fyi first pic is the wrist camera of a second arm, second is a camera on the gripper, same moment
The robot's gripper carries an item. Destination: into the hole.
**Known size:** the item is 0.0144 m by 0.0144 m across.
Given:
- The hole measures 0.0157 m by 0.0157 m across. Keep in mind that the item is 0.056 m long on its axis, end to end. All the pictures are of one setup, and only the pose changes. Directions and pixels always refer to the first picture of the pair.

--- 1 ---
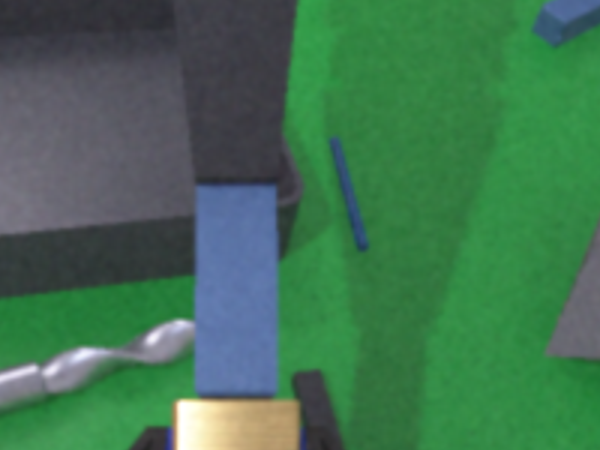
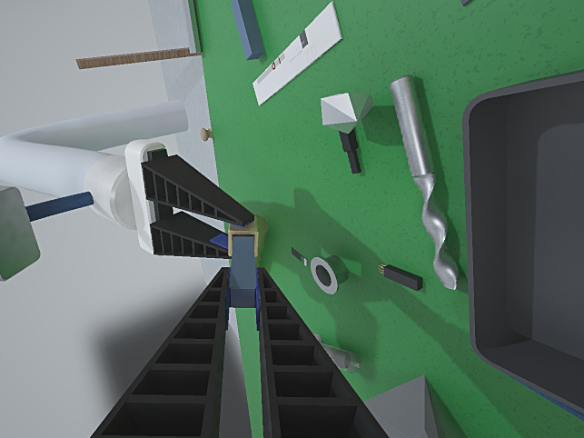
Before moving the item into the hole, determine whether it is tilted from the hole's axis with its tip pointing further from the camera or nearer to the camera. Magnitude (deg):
0 degrees
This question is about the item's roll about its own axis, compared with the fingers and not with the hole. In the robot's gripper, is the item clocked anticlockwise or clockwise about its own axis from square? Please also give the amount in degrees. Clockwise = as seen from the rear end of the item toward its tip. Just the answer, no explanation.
0 degrees
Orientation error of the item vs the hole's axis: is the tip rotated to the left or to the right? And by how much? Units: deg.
0 degrees
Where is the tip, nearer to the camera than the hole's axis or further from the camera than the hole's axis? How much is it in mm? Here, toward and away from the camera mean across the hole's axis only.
0.0 mm
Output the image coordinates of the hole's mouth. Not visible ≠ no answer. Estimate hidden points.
(236, 403)

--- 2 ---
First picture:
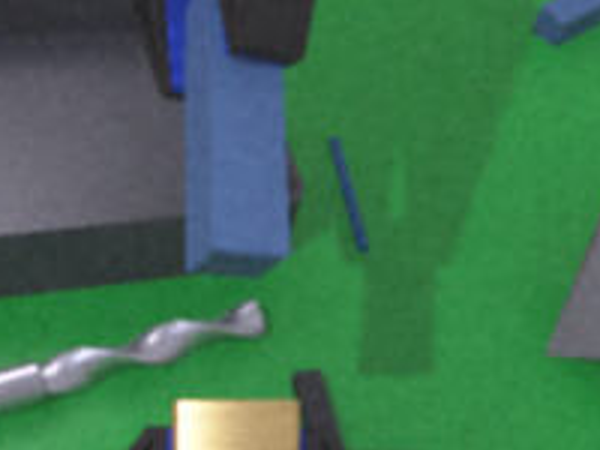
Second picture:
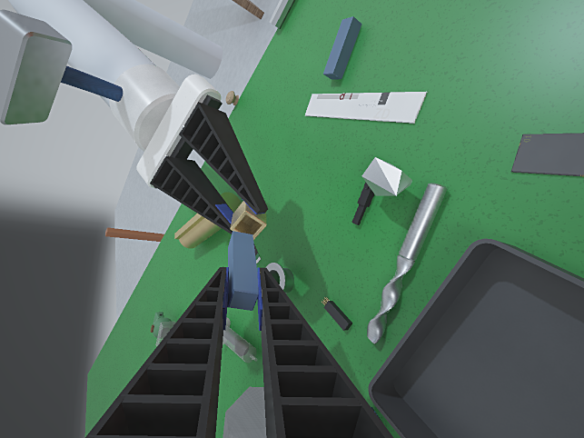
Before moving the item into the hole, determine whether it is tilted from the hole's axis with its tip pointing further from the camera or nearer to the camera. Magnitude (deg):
Nearer, 6 degrees
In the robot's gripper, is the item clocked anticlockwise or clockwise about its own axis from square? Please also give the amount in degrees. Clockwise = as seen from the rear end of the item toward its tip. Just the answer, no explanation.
Clockwise, 14 degrees
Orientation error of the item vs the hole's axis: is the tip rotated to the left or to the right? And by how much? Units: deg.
Right, 1 degree
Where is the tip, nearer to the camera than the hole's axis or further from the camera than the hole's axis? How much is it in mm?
Nearer, 5.9 mm
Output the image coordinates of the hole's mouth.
(236, 403)

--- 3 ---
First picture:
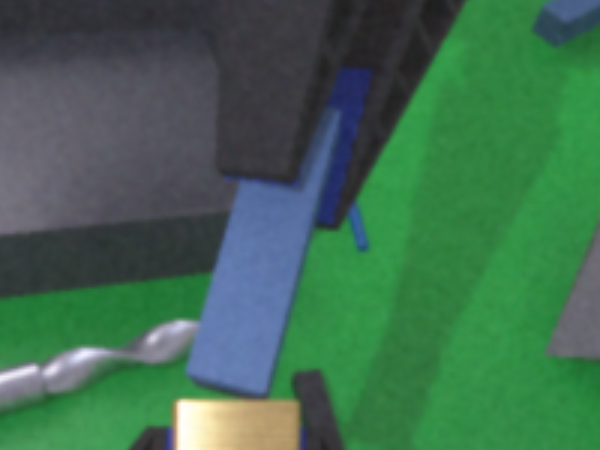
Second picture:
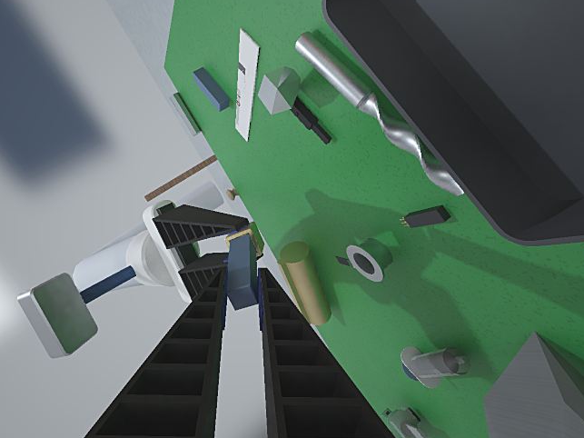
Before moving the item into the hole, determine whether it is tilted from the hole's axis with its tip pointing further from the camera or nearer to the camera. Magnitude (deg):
Nearer, 2 degrees
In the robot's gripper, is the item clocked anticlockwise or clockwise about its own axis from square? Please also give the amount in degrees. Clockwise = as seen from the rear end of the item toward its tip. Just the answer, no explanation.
Anticlockwise, 21 degrees
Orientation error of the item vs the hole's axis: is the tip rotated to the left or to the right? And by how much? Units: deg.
Left, 15 degrees
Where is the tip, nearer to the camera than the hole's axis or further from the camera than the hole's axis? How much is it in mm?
Further, 1.1 mm
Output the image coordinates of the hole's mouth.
(236, 403)

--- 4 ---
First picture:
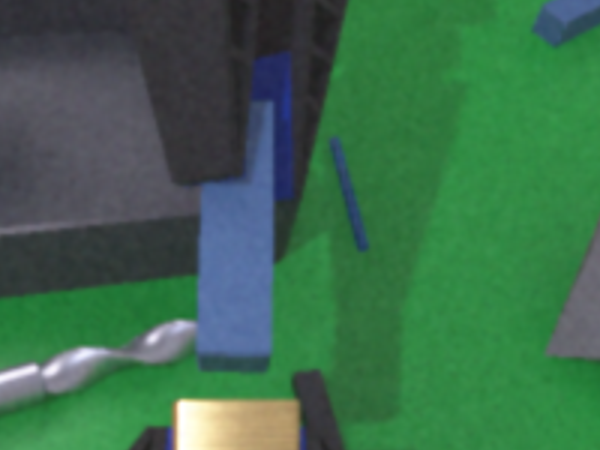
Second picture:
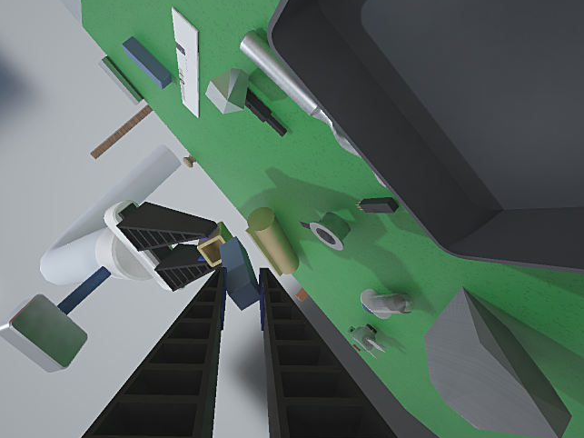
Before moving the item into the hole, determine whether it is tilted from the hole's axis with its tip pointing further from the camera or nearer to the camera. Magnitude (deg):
Nearer, 9 degrees
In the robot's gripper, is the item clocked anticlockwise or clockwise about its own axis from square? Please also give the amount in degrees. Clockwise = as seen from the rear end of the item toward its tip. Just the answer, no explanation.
Anticlockwise, 32 degrees
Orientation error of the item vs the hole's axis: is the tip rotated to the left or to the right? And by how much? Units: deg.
Left, 1 degree
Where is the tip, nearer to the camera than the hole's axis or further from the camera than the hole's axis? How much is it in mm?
Further, 15.3 mm
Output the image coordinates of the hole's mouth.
(236, 403)
